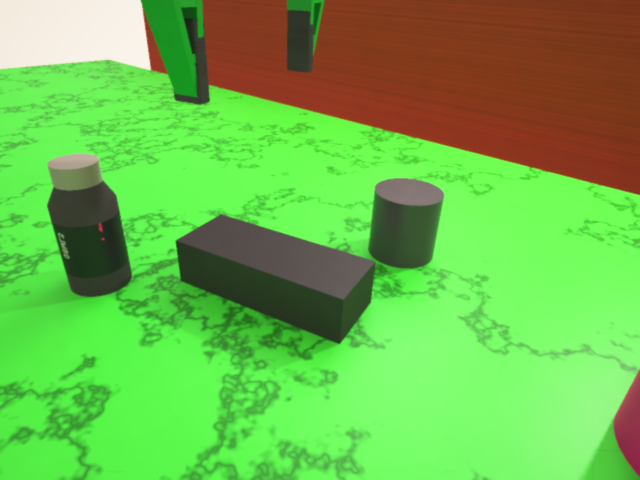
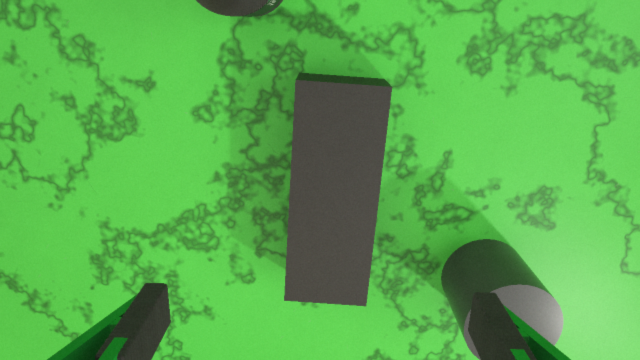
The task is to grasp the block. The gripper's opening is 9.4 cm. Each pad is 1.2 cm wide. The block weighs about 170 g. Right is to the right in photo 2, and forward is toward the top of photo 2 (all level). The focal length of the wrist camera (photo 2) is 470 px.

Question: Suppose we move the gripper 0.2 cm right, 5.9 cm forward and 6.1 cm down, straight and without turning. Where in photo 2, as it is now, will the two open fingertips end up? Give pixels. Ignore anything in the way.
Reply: (209, 87) and (447, 93)

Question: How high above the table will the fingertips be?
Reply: 7.7 cm

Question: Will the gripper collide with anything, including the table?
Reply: No

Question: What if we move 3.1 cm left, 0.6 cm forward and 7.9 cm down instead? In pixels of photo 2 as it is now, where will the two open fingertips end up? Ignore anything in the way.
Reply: (156, 195) and (356, 200)

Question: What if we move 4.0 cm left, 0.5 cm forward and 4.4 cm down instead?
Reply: (104, 227) and (339, 234)

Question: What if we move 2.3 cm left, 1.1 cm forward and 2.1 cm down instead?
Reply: (119, 242) and (389, 249)
